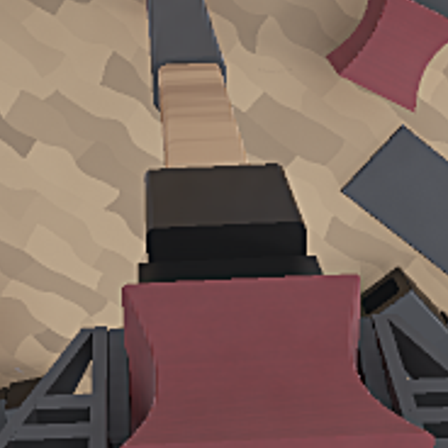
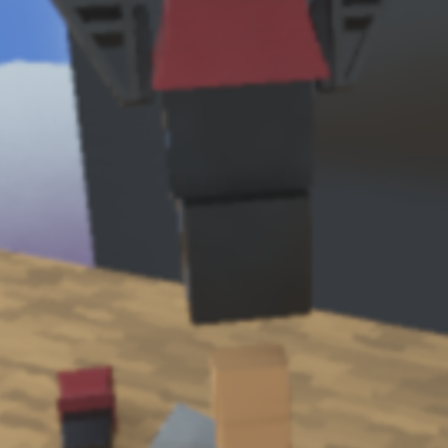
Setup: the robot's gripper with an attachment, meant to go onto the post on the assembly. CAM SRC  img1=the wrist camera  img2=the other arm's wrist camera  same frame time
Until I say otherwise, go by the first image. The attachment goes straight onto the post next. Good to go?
Yes. It's lined up and straight, so slide it straight on.
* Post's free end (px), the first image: (209, 190)
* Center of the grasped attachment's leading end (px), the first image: (214, 218)
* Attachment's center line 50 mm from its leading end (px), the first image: (252, 416)
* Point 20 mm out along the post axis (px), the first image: (219, 244)
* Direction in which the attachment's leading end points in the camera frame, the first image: [0.00, -0.34, 0.94]
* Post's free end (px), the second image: (249, 357)
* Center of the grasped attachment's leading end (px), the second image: (246, 301)
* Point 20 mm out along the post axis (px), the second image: (244, 253)
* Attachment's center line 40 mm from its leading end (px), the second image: (235, 70)
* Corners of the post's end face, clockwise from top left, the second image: (209, 348), (281, 342), (290, 365), (214, 373)
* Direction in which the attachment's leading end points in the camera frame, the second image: [0.05, 0.91, 0.42]
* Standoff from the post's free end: 10.9 mm
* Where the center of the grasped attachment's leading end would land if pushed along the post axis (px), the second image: (249, 357)
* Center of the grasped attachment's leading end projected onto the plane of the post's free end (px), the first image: (209, 190)

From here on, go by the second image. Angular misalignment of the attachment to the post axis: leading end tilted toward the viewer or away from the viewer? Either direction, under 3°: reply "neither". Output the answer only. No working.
neither
